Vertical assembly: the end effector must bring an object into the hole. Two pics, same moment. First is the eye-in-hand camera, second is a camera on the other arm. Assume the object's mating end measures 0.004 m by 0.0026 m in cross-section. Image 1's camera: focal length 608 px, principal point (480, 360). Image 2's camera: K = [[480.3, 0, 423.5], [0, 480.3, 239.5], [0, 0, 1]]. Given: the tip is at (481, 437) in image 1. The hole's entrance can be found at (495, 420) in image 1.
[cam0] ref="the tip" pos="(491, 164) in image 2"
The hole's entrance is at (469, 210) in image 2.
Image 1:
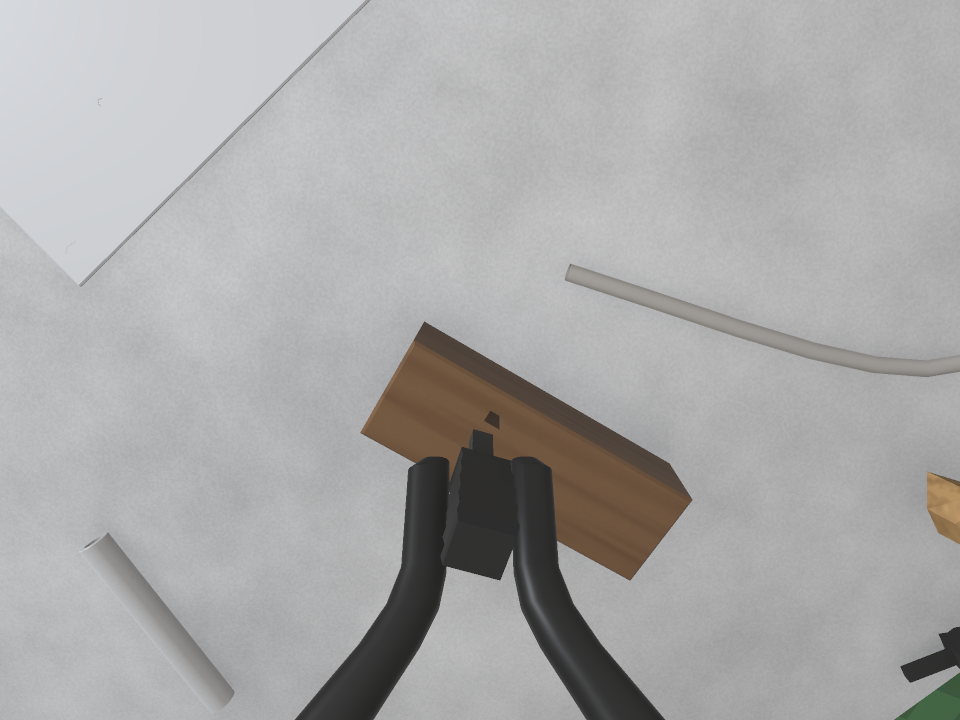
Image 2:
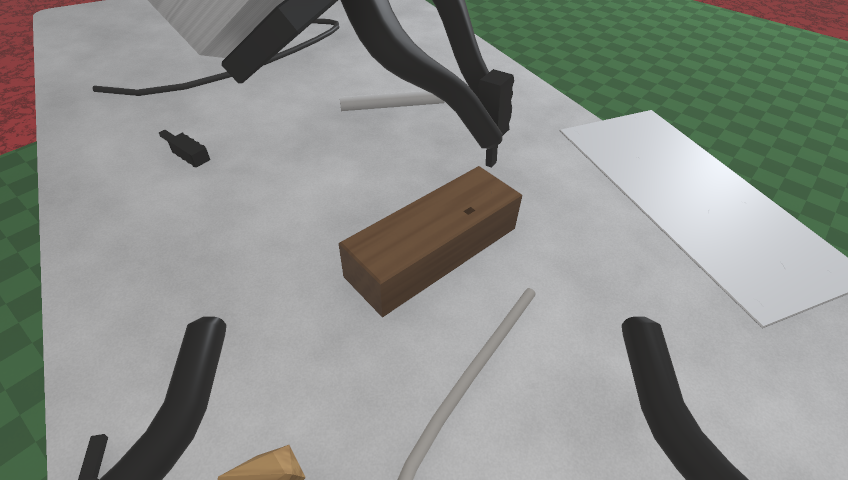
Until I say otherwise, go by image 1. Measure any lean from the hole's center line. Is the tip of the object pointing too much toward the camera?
Yes
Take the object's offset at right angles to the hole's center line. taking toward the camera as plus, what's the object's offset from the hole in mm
+5.5 mm
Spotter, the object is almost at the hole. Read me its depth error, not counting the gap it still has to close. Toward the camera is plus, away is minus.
+5.5 mm
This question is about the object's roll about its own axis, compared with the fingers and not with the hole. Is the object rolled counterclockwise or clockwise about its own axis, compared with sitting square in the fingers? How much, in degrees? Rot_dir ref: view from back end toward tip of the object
Clockwise, 17°
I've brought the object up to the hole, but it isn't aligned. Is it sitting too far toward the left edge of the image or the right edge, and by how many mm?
The left edge, 2.9 mm
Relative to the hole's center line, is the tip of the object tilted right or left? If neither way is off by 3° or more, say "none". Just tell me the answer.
none
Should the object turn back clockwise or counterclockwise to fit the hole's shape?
clockwise
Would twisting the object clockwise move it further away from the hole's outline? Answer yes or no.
No
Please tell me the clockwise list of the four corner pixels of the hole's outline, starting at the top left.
(490, 410), (506, 419), (499, 429), (483, 420)
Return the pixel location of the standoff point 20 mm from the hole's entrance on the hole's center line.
(494, 455)
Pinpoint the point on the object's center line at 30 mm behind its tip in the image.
(479, 527)
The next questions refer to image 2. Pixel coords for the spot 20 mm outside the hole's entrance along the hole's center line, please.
(474, 173)
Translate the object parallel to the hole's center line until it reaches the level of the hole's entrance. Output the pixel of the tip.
(483, 209)
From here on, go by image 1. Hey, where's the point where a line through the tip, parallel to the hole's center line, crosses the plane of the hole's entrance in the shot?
(483, 397)
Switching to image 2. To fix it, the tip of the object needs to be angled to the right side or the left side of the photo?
It needs to be angled to the left side.
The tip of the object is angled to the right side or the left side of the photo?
It is angled to the right side.
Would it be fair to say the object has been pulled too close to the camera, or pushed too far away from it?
pushed
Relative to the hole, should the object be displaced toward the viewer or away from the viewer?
Toward the viewer
